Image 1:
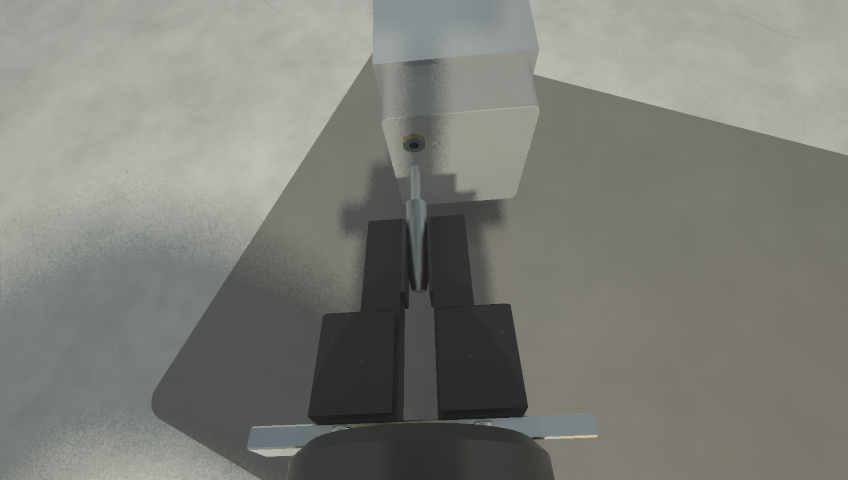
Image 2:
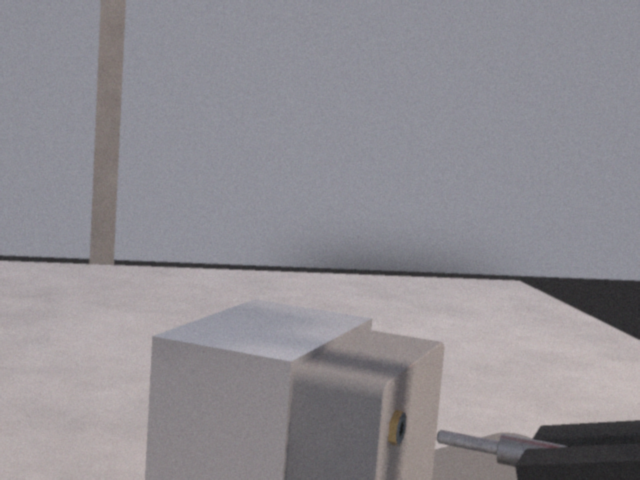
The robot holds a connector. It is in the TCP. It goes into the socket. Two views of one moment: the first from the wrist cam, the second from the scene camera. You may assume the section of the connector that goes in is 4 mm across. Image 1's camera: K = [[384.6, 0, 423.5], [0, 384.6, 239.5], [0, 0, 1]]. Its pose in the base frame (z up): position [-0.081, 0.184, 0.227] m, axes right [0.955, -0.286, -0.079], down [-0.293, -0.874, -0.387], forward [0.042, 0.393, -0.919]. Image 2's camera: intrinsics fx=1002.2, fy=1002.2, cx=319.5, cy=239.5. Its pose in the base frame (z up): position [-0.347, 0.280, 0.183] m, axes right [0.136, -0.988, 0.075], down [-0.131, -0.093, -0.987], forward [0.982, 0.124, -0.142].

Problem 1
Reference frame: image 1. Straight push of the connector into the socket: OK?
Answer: Yes. It's lined up and straight, so push it straight in.
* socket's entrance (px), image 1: [414, 145]
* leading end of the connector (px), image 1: [414, 166]
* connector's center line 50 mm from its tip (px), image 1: [418, 279]
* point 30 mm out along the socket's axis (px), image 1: [416, 206]
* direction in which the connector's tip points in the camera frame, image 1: [-0.04, -0.92, 0.39]
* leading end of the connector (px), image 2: [437, 436]
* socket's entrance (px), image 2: [401, 428]
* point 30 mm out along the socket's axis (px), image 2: [503, 449]
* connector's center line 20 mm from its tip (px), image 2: [507, 450]
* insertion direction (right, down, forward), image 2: [-0.92, -0.12, 0.36]
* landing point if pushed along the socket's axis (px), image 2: [401, 428]
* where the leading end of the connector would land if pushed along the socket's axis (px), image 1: [414, 145]
